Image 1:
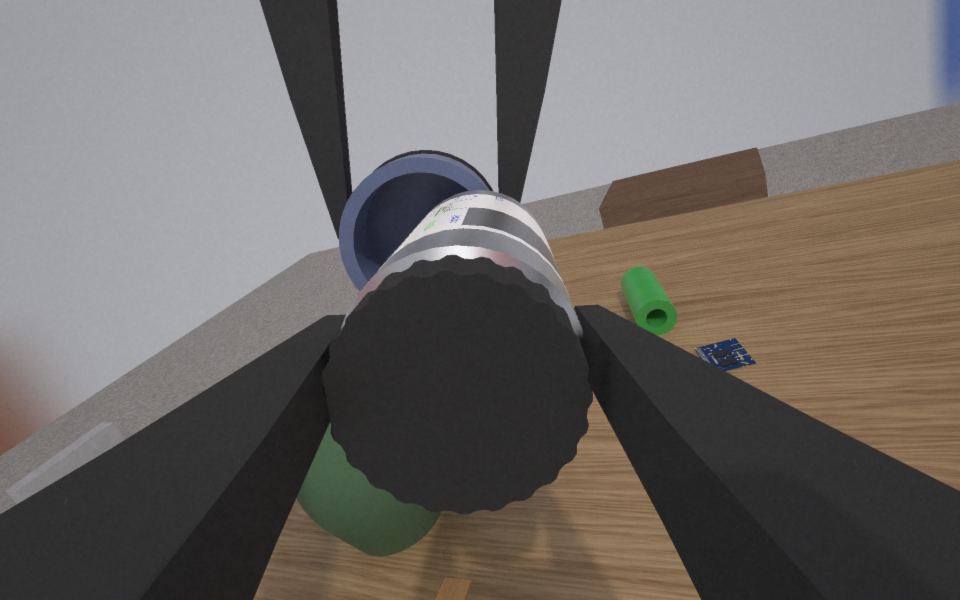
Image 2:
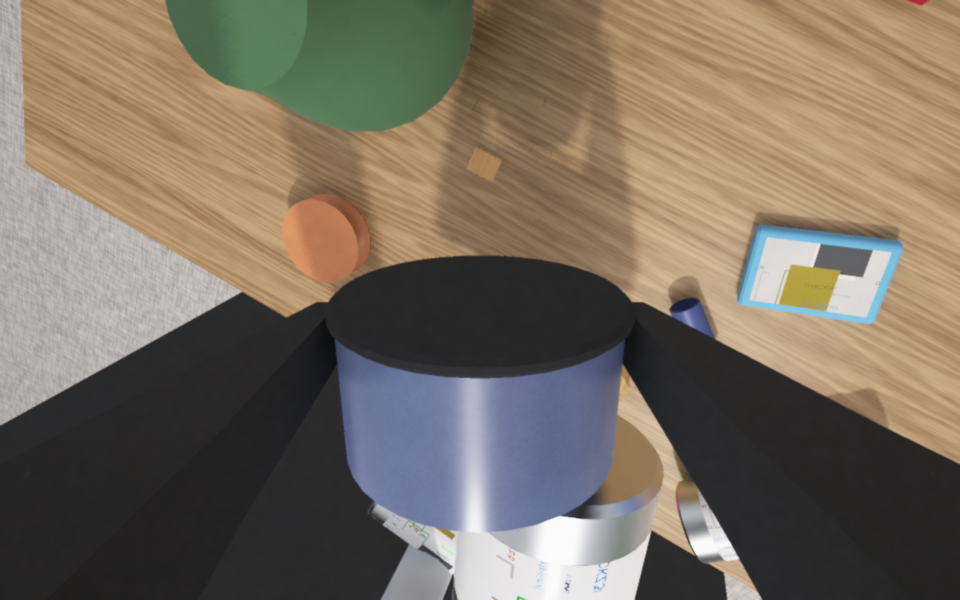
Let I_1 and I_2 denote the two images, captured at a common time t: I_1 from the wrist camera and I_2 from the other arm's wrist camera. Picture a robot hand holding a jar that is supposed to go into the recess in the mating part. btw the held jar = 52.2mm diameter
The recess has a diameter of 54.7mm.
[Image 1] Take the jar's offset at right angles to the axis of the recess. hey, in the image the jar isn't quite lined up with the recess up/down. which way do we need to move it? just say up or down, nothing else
up

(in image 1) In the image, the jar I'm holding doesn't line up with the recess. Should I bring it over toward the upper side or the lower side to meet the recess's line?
upper

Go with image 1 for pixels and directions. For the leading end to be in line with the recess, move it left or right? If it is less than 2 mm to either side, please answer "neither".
Left

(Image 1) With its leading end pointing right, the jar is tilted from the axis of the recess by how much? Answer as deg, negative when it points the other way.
5
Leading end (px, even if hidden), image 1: (480, 257)
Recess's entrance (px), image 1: (423, 243)
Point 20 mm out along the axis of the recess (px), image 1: (419, 254)
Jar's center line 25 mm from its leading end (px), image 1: (477, 274)
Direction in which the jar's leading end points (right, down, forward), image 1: [0.04, -0.31, 0.95]
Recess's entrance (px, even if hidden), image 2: (480, 434)
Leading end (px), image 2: (563, 441)
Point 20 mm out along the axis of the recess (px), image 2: (480, 498)
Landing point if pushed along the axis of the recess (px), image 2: (565, 422)
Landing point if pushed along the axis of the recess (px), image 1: (479, 254)
